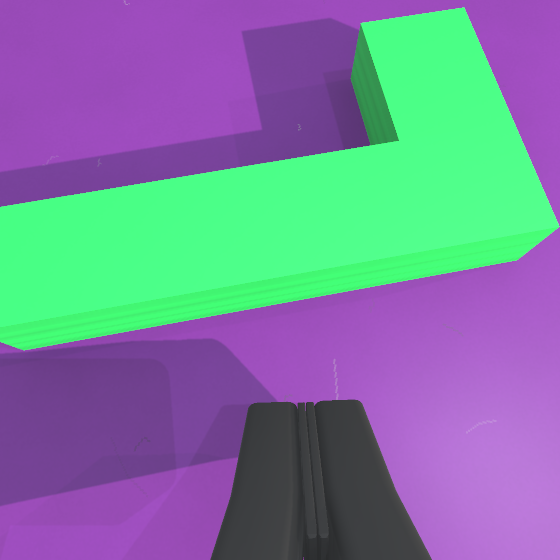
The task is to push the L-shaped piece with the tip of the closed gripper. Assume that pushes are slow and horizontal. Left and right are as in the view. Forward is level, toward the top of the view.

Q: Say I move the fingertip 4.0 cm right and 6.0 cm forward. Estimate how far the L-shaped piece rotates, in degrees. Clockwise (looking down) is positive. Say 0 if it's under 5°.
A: -18

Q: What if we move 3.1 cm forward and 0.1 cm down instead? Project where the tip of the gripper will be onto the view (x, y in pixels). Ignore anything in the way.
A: (301, 293)
